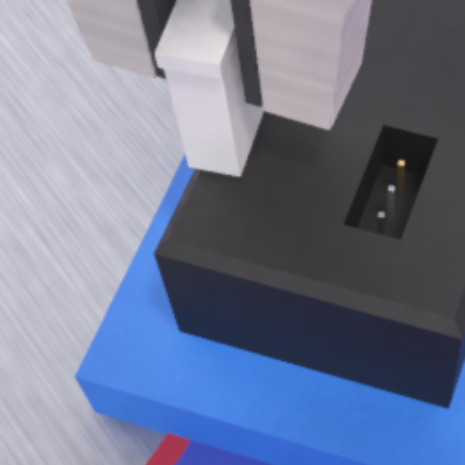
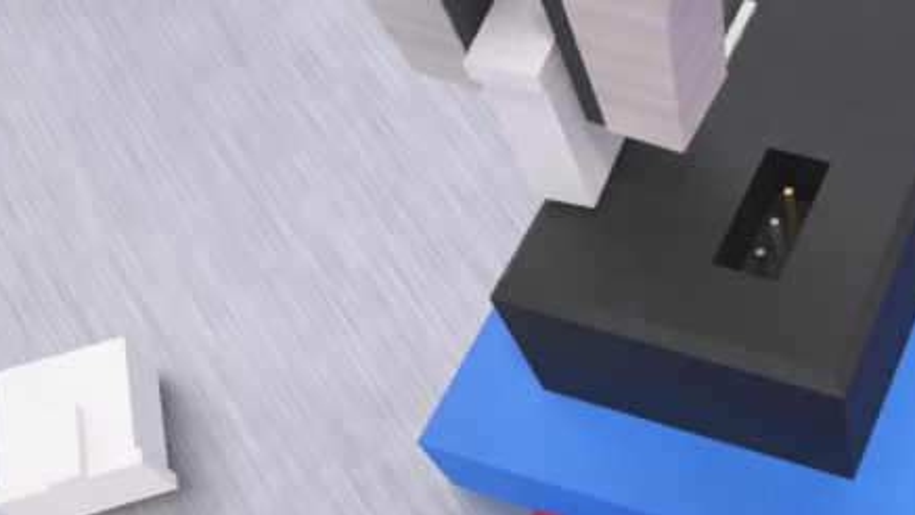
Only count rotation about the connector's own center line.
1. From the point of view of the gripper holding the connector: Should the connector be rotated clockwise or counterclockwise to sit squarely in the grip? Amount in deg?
Clockwise, 7°
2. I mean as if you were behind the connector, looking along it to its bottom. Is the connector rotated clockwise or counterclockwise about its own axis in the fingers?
Counterclockwise
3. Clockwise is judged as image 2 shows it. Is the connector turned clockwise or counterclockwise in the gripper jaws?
Counterclockwise
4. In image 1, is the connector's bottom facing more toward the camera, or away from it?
Away
